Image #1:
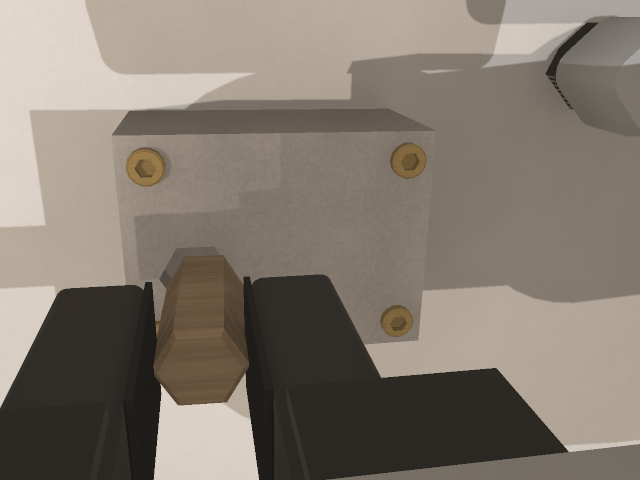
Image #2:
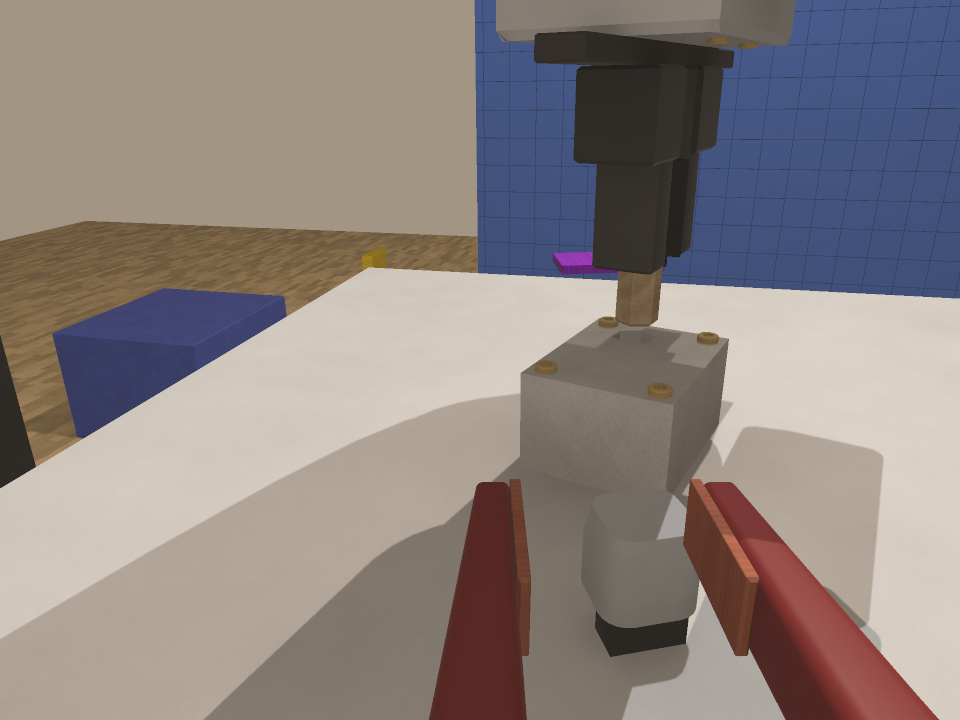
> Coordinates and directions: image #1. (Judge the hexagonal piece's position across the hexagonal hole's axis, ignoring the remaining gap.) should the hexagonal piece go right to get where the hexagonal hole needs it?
no
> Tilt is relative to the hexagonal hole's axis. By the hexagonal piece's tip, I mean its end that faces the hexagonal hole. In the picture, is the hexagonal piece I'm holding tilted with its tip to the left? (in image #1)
No
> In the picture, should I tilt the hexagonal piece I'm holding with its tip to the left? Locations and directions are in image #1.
Yes
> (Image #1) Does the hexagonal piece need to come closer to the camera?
No.
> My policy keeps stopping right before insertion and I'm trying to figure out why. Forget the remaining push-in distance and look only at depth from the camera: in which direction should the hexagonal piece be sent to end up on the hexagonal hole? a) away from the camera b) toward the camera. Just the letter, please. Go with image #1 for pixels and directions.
a
